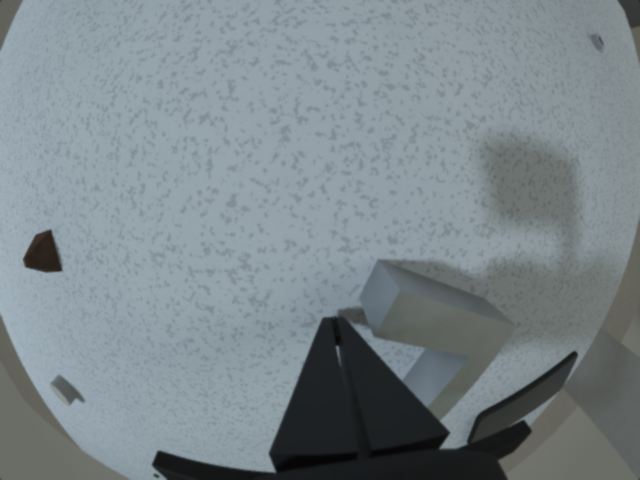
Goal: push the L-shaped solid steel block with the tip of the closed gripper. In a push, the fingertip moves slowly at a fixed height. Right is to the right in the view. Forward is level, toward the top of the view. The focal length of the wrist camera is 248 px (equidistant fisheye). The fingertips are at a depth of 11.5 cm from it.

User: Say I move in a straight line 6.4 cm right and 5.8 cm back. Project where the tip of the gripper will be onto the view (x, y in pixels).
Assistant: [427, 383]

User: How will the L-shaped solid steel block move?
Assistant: It slides, and turns counterclockwise by about 25° (seen from above).

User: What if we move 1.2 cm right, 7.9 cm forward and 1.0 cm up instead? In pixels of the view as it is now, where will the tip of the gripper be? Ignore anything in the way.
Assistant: [370, 144]

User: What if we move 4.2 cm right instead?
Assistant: [414, 315]
